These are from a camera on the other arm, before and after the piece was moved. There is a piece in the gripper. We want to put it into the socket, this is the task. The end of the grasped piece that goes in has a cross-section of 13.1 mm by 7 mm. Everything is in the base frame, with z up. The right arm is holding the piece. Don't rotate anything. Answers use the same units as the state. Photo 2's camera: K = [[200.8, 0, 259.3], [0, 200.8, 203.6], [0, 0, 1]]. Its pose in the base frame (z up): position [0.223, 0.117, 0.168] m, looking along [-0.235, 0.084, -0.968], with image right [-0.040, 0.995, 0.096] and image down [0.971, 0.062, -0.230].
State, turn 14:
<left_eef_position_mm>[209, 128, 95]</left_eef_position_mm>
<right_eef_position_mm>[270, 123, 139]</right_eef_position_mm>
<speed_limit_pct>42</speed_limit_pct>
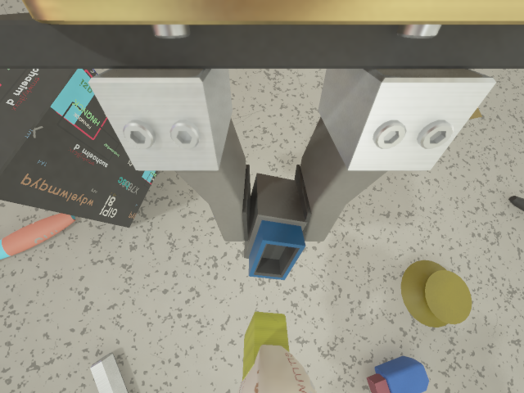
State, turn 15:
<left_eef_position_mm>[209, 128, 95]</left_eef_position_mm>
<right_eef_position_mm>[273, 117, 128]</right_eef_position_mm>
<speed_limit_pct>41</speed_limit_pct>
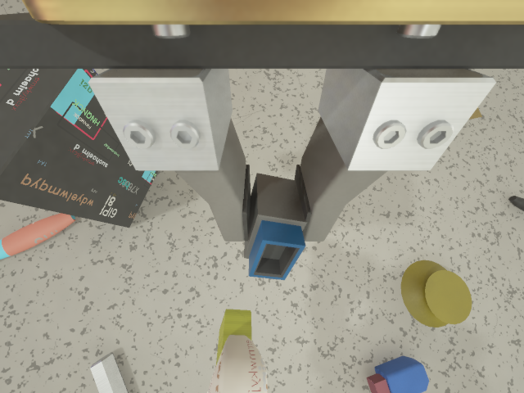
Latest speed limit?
41%
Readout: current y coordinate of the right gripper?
117 mm
